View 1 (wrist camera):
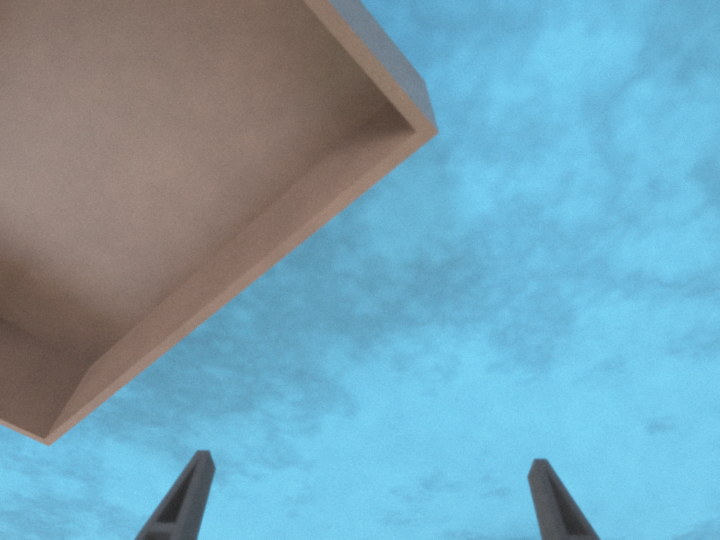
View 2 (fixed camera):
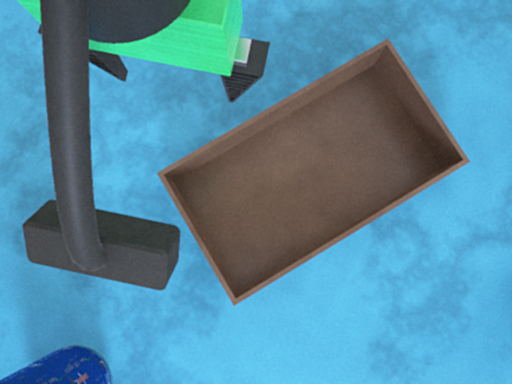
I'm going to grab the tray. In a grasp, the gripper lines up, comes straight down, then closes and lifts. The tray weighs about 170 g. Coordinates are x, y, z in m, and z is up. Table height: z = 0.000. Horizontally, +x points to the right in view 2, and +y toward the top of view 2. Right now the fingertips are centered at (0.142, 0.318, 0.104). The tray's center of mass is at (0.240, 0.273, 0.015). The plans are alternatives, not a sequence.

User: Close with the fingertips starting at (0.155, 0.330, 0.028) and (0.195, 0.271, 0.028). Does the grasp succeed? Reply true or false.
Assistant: true

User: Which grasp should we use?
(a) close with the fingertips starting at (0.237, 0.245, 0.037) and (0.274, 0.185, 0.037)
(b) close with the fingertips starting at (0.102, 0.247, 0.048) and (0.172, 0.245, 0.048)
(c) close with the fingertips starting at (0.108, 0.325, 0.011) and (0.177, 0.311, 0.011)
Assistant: (a)

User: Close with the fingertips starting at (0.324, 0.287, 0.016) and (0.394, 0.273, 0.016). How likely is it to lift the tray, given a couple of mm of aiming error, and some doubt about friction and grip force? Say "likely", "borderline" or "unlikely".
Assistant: likely

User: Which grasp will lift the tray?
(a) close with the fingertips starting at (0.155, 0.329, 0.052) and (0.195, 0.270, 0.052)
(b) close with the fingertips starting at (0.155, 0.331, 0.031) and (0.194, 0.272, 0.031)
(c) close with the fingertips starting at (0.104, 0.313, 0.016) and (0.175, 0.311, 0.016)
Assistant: (b)

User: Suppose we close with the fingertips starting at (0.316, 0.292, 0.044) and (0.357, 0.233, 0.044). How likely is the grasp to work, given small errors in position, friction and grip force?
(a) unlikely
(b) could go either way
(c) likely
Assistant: b

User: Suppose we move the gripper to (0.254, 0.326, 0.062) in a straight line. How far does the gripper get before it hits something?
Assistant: All the way

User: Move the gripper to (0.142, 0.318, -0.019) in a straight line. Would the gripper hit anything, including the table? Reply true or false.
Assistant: true

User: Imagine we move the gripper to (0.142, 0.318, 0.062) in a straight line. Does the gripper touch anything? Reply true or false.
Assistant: false

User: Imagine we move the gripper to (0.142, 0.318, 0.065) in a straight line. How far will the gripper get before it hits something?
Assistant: All the way
